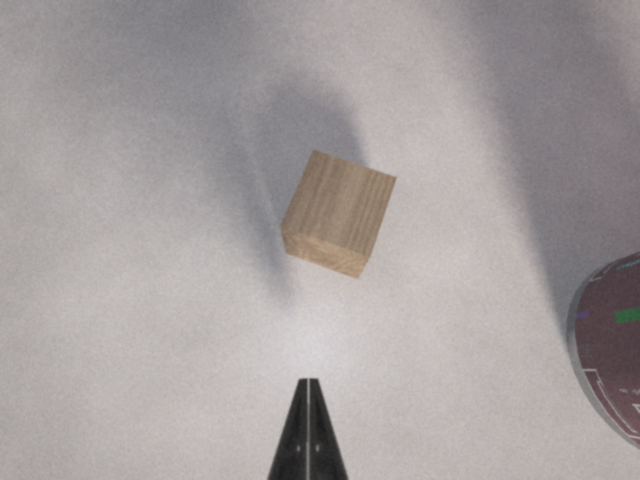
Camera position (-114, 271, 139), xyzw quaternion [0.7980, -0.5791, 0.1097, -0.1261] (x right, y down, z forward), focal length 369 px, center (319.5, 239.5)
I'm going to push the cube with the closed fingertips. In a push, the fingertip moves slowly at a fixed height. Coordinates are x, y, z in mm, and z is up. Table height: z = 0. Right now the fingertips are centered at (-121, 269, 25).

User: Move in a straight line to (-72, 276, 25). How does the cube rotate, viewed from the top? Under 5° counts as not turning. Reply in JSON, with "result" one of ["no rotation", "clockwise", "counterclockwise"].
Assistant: {"result": "no rotation"}
